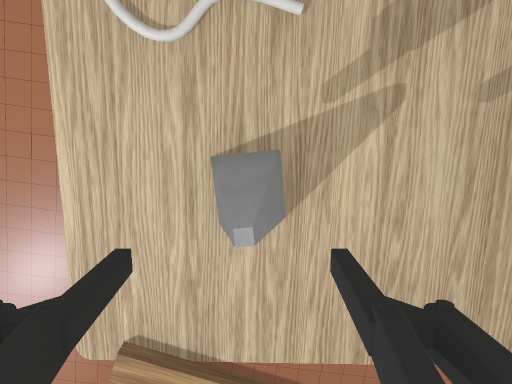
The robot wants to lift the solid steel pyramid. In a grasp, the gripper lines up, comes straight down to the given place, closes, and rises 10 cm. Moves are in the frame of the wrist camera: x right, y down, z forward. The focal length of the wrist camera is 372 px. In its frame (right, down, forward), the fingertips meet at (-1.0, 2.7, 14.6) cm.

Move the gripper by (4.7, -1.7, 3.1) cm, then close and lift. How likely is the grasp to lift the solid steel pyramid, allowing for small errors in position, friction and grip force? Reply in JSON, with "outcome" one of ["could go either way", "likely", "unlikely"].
{"outcome": "unlikely"}

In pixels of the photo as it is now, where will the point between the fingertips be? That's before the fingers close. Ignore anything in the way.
(334, 212)

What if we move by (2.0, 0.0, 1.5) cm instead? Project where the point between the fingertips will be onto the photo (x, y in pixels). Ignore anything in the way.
(279, 254)

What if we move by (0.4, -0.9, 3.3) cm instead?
(244, 229)

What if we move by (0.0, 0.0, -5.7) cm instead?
(215, 304)
